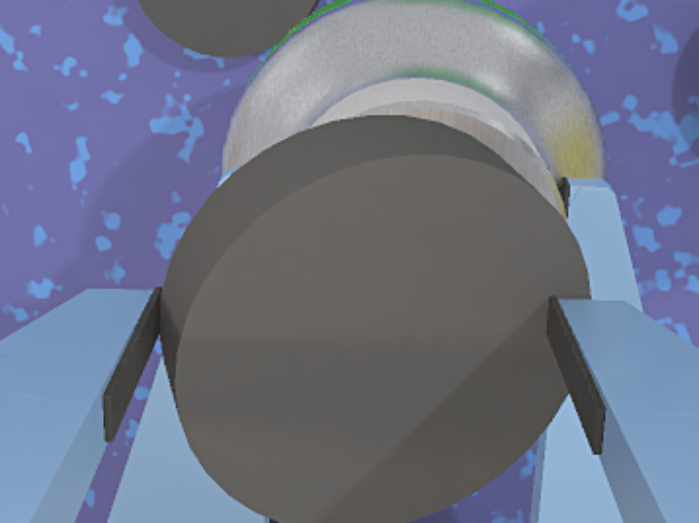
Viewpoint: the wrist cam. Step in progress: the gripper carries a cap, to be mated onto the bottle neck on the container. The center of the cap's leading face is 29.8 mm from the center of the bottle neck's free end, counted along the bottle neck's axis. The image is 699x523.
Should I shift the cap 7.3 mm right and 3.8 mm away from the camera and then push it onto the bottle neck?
Not yet. Tilt the cap's tail end 19° left and 10° toward the camera, pivoting on its leading end. Then make that move, and push it straight on.
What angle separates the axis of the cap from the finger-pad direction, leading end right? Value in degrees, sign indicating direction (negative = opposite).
-18
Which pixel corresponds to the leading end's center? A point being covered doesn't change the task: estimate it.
[359, 303]
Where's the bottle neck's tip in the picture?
[418, 249]
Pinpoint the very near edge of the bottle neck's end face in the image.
[416, 108]
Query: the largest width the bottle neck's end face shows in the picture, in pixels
289 px
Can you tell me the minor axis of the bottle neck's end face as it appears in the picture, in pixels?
272 px
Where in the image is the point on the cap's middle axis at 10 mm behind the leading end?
[389, 350]
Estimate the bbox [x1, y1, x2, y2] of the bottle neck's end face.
[275, 108, 563, 381]
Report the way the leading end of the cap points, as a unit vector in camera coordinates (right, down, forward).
[-0.27, -0.41, 0.87]
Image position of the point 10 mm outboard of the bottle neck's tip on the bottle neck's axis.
[420, 274]
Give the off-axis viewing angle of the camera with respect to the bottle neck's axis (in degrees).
18°
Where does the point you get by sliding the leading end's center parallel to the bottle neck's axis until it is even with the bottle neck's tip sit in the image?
[364, 224]
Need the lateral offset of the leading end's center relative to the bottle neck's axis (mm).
8.2 mm
